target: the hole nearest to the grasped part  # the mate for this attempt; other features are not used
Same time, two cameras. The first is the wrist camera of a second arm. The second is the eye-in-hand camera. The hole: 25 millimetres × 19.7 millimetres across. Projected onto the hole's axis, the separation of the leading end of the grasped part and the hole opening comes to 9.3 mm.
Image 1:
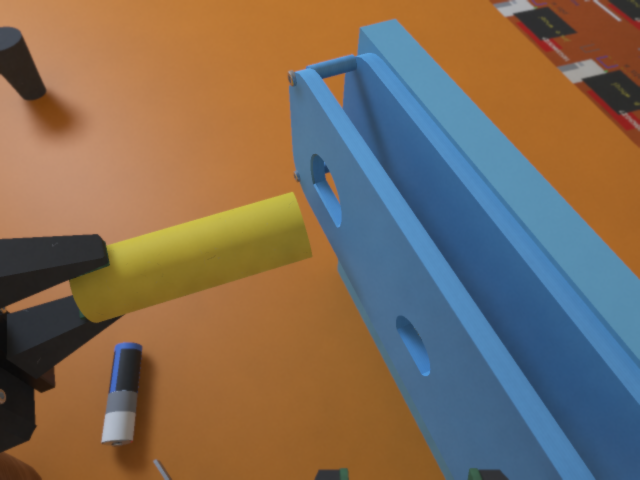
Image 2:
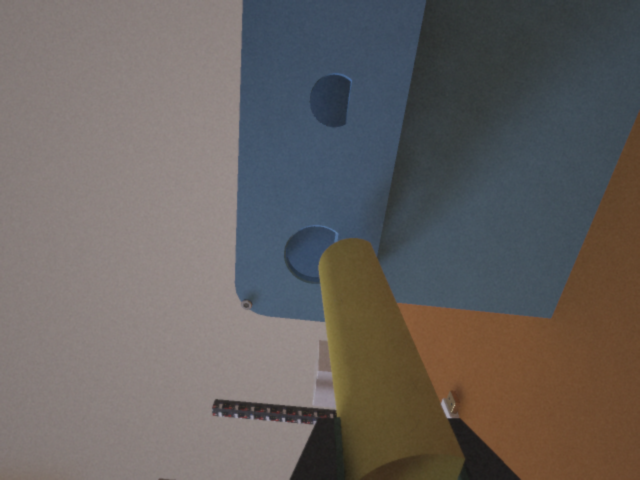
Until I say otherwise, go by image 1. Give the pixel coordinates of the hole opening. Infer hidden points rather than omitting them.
(325, 191)

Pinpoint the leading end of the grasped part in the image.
(302, 224)

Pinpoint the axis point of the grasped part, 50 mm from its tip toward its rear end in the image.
(166, 265)

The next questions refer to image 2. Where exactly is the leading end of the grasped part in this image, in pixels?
(350, 266)

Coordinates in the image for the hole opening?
(316, 255)

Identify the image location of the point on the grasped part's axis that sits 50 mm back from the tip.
(380, 372)

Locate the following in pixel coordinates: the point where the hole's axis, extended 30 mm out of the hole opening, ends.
(314, 292)

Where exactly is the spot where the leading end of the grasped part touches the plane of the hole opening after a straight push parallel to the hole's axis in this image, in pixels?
(348, 256)

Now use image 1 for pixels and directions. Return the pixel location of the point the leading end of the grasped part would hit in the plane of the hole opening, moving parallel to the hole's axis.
(325, 216)

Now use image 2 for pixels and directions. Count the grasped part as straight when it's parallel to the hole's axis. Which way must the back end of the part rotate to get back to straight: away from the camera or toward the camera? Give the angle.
Toward the camera, 7°

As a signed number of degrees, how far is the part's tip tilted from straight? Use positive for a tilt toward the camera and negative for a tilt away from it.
+7°

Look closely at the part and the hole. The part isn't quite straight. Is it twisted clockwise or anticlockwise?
anticlockwise

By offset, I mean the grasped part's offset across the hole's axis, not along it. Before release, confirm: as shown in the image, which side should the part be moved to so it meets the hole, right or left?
Left

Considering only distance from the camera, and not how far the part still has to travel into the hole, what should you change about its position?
Move it closer to the camera

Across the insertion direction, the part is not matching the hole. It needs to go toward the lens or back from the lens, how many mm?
Toward the lens, 1.7 mm.

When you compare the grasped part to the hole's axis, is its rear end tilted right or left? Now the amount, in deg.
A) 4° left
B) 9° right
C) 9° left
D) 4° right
D

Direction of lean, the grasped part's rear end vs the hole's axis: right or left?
Right
